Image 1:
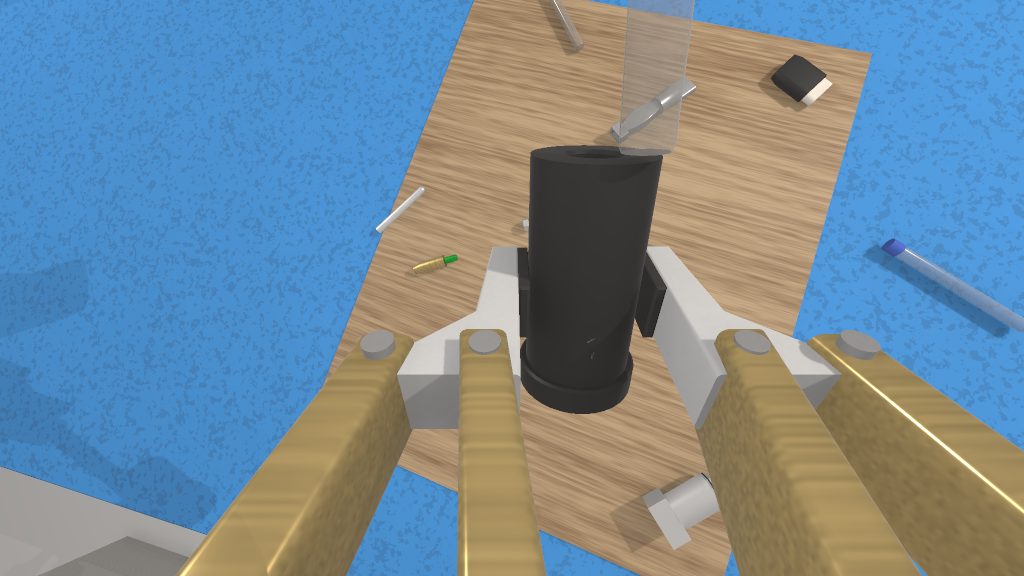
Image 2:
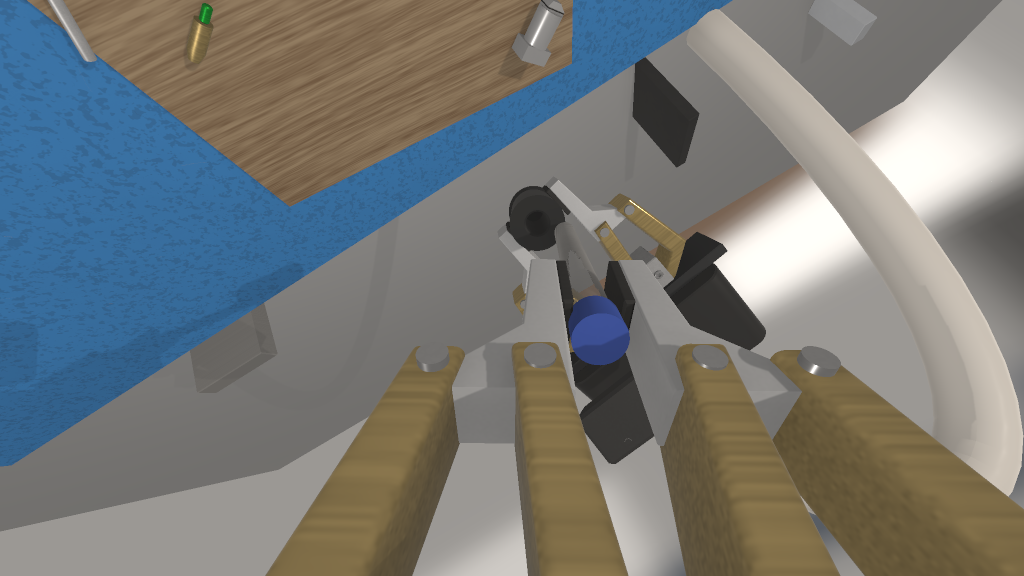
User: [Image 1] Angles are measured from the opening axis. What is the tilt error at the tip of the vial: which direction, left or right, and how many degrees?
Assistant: Right, 3°
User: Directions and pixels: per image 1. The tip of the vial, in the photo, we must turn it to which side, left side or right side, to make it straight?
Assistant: left
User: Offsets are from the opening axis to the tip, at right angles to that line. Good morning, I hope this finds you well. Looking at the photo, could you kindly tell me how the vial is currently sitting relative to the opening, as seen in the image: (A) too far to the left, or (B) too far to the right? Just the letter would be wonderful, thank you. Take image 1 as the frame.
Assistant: B
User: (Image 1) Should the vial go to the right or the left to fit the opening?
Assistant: It should go to the left.
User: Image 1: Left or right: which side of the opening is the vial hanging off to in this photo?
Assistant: right
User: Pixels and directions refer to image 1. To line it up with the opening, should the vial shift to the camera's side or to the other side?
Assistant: the other side
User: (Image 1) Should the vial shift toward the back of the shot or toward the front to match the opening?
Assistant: Toward the back
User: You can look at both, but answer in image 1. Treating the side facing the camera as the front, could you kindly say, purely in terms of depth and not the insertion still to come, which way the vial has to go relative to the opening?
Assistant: Toward the back
